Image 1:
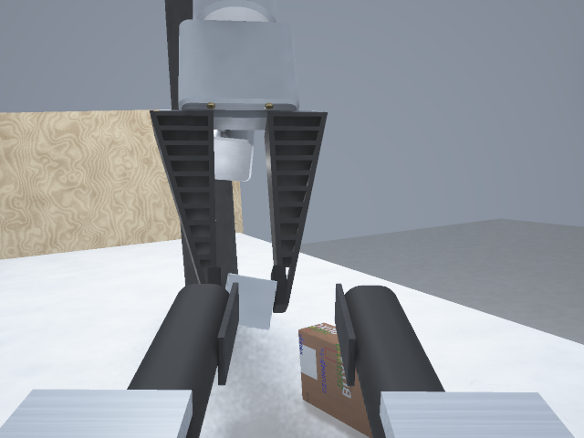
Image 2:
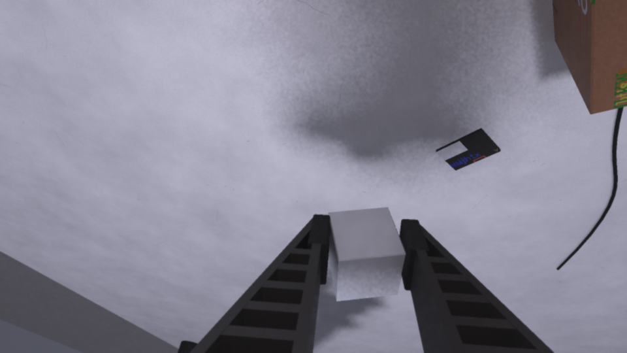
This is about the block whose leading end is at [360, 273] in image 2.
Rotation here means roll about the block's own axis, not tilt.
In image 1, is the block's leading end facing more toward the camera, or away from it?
toward
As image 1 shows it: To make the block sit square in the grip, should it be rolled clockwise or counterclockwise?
counterclockwise
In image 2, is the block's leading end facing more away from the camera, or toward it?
away
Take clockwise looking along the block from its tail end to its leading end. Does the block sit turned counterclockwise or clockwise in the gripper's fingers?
counterclockwise
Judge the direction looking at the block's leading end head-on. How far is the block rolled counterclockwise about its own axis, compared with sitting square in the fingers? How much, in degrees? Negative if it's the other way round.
-12
